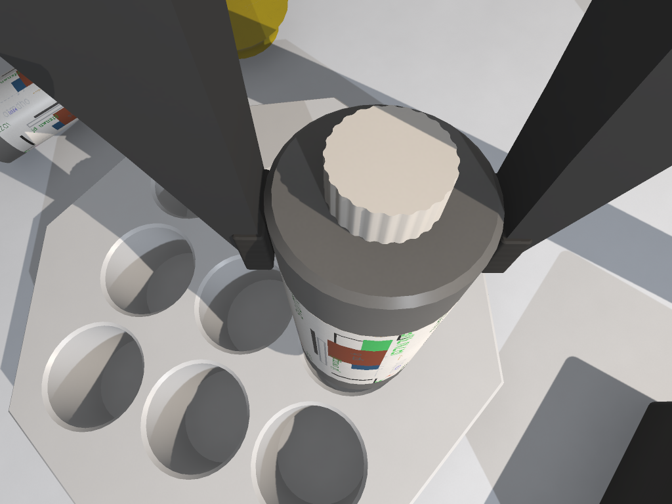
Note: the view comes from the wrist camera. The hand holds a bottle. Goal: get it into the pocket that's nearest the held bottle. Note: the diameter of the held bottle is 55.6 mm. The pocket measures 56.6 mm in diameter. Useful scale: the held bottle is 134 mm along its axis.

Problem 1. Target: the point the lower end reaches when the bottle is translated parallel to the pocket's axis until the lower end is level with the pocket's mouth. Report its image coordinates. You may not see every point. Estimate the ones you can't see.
(360, 339)
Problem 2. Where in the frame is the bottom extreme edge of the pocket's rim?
(351, 392)
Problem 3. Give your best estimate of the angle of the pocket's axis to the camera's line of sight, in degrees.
9
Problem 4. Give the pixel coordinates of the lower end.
(357, 330)
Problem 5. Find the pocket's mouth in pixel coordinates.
(351, 339)
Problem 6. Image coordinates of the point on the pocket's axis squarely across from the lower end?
(346, 328)
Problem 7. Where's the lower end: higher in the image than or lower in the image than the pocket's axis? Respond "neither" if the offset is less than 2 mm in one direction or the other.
neither
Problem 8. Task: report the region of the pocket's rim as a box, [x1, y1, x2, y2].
[301, 289, 401, 392]
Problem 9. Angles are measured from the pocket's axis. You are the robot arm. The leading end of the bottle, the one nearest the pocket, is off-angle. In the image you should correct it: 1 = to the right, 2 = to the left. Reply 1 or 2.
1
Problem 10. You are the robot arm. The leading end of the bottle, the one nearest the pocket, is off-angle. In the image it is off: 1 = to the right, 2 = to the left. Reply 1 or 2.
2
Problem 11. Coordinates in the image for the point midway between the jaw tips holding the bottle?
(375, 239)
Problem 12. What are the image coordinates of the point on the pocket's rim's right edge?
(402, 338)
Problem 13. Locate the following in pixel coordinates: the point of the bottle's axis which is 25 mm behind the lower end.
(360, 314)
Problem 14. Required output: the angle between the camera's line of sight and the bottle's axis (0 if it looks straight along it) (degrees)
15
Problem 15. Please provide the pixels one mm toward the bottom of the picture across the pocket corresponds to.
1.8
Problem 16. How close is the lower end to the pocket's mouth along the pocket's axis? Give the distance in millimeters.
Can't tell exactly when looking along the axis: about 31 to 56 mm. A side view would settle it.
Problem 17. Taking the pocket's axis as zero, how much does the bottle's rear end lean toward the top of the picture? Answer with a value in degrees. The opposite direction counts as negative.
6
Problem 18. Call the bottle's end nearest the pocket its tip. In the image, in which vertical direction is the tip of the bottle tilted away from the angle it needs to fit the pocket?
Down
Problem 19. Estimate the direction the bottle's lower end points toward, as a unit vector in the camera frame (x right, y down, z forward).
[-0.02, 0.44, 0.90]
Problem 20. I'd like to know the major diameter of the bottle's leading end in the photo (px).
107
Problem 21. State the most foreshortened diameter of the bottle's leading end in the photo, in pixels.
104
